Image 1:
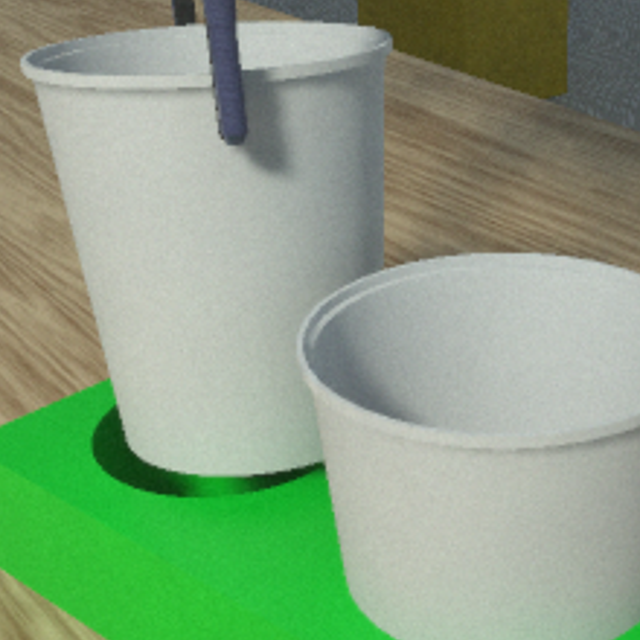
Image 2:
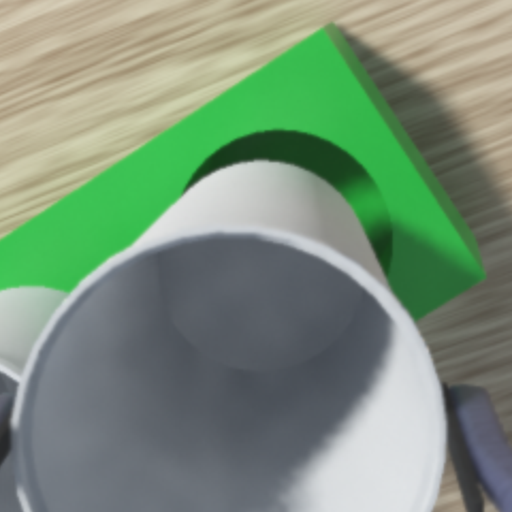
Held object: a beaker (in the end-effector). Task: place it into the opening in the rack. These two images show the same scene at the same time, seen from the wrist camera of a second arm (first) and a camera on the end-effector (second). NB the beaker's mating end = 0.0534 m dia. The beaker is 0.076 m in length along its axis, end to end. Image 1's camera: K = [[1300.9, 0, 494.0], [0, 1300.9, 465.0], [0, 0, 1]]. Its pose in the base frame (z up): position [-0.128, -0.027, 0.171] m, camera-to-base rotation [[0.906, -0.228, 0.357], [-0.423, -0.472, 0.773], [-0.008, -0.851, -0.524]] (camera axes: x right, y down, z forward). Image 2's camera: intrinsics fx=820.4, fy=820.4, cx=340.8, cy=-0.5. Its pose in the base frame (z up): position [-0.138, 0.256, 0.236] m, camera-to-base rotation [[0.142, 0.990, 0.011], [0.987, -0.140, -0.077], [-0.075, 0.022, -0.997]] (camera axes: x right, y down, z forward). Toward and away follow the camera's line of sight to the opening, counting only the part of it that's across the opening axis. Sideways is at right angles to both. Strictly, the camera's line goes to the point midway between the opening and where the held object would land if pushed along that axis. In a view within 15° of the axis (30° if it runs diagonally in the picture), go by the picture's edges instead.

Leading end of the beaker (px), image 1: (256, 420)
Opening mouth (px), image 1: (225, 426)
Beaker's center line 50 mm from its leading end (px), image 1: (227, 185)
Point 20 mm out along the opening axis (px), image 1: (214, 342)
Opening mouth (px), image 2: (281, 239)
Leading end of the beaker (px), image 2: (262, 267)
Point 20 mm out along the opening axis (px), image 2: (268, 267)
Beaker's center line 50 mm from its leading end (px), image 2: (244, 361)
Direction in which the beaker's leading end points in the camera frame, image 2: [-0.03, -0.03, 1.00]
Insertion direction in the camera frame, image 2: [0.07, -0.02, 1.00]
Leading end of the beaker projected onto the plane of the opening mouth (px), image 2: (264, 263)
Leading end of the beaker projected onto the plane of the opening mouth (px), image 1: (257, 432)
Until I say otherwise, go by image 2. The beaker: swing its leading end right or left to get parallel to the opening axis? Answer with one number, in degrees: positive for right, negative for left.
6
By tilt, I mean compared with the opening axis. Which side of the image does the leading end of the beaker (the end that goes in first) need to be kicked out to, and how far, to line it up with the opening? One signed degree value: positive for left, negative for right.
-6°
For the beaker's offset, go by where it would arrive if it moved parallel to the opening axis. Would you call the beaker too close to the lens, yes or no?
No
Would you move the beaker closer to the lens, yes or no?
Yes
